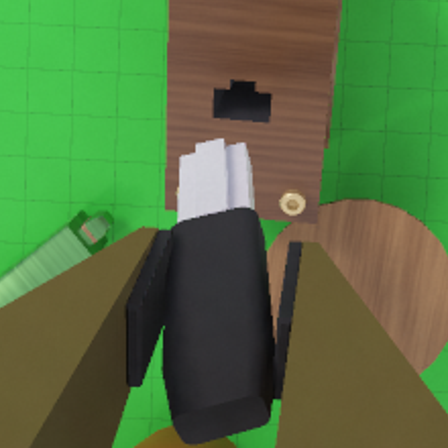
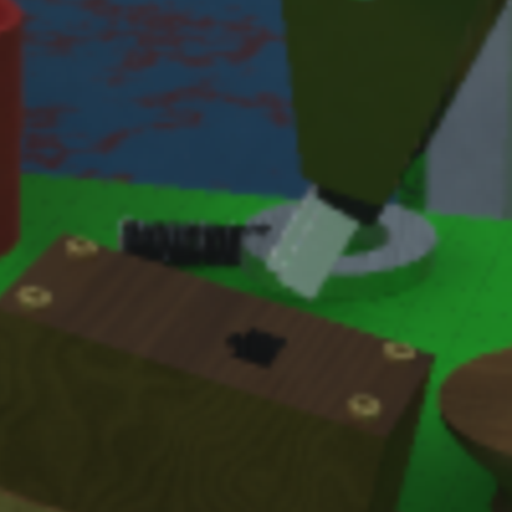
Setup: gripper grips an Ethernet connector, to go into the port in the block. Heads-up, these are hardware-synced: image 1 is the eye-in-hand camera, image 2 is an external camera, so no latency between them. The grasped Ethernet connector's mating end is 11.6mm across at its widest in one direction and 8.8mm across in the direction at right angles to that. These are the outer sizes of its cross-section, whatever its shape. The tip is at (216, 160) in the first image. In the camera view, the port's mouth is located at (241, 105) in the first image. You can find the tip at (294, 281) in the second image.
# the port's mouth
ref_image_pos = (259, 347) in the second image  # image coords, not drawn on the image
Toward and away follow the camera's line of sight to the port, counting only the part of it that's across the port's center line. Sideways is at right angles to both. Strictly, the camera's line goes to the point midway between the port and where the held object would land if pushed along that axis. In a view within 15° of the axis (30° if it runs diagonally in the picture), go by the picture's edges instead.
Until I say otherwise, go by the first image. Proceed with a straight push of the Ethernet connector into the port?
No. Swing the Ethernet connector's rear end 18° left and 11° toward the camera, pivoting on its tip. Twist it 12° clockwise, as seen from its rear end. Shift the Ethernet connector 0.1 cm right and 0.4 cm toward the camera. Then guide it straight in.
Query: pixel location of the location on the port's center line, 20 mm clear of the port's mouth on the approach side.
(220, 163)
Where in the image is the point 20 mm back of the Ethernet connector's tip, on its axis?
(218, 262)
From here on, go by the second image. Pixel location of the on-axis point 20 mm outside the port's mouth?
(286, 238)
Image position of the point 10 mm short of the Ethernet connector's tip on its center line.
(326, 229)
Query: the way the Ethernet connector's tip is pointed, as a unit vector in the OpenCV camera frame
[-0.52, 0.85, -0.02]
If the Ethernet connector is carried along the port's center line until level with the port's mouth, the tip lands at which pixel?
(275, 358)
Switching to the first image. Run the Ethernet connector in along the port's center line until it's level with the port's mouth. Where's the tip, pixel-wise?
(232, 120)
